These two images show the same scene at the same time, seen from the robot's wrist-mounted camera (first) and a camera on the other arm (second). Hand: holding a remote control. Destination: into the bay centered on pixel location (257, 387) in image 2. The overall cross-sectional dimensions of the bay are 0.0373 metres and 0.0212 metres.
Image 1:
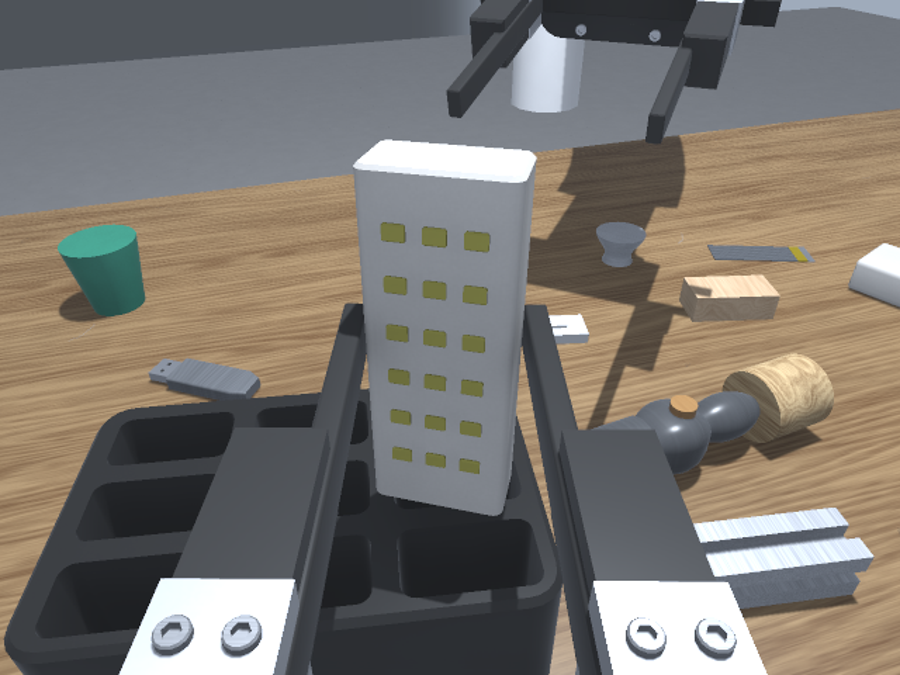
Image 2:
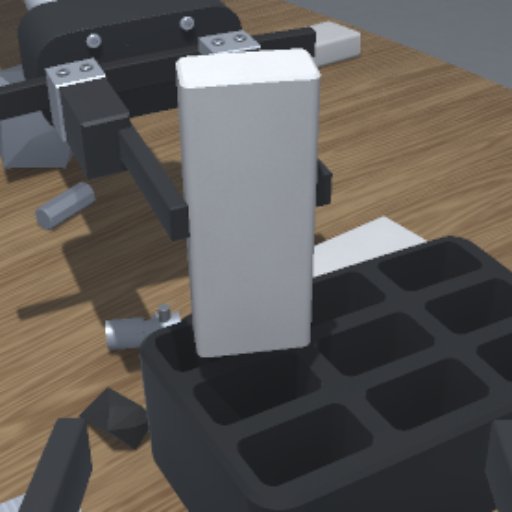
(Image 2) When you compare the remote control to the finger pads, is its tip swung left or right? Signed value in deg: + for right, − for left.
0

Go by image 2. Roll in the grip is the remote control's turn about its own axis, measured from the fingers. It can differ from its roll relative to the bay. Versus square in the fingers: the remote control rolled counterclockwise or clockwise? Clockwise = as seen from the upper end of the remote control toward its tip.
Clockwise

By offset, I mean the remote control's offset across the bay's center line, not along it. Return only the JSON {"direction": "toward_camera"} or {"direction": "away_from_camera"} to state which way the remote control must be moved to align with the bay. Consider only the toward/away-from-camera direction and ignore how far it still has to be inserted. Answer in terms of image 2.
{"direction": "toward_camera"}

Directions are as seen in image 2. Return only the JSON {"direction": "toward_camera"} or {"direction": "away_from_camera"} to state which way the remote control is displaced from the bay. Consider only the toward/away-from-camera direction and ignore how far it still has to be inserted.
{"direction": "away_from_camera"}

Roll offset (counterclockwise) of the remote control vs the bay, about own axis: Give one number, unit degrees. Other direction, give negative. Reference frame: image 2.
-21

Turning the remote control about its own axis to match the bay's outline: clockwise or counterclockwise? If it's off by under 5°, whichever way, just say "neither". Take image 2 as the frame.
Counterclockwise

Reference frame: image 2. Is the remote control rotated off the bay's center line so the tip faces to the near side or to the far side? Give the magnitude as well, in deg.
3° to the far side

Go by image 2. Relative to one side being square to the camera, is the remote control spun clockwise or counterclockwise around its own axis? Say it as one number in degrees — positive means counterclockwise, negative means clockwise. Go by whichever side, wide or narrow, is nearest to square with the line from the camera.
8

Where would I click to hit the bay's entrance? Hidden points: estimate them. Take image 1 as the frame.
[455, 476]

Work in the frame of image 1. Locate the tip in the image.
[444, 482]

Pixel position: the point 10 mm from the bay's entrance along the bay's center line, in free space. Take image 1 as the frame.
[455, 452]

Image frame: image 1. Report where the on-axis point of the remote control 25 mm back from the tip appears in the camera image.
[445, 411]

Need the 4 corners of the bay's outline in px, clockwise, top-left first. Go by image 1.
[391, 456], [510, 445], [524, 497], [395, 510]

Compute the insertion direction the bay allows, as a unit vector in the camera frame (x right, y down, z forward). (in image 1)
[0.02, 0.82, 0.58]

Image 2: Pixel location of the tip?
[250, 334]

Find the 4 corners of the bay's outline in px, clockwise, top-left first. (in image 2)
[187, 387], [291, 349], [327, 386], [219, 428]

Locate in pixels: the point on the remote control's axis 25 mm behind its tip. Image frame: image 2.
[249, 270]

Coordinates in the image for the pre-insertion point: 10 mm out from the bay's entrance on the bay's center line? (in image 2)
[257, 362]

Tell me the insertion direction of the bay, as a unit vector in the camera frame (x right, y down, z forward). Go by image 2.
[-0.01, 0.69, 0.72]

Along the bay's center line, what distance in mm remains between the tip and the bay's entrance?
10.8 mm

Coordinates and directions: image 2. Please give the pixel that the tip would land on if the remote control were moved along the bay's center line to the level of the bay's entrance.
[251, 361]

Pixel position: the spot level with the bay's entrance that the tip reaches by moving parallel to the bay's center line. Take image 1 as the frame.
[445, 508]

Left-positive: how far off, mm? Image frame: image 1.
3.1 mm

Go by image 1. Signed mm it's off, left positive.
3.1 mm
